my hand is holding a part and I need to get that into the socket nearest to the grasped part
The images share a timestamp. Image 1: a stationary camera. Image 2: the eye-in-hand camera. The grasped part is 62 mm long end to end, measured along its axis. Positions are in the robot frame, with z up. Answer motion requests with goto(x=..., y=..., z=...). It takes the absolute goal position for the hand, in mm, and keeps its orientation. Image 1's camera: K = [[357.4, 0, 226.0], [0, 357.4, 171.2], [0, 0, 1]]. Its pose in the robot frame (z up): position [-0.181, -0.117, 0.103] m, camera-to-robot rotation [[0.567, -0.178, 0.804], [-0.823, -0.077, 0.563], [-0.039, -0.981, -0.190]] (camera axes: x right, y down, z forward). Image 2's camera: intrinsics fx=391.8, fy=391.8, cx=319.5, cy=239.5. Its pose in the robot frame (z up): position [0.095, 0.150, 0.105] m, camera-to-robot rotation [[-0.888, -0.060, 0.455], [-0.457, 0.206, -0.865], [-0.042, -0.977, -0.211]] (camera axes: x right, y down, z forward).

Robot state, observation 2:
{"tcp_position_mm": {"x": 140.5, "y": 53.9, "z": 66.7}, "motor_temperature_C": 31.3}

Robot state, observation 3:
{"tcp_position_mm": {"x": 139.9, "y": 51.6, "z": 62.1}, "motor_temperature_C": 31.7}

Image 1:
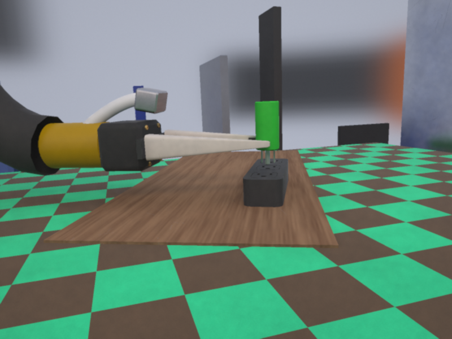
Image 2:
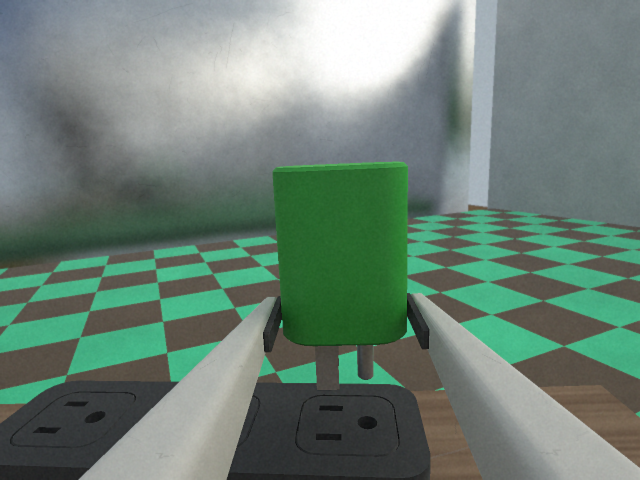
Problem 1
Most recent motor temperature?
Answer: 31.7 C

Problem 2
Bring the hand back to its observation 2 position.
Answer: goto(x=140.5, y=53.9, z=66.7)
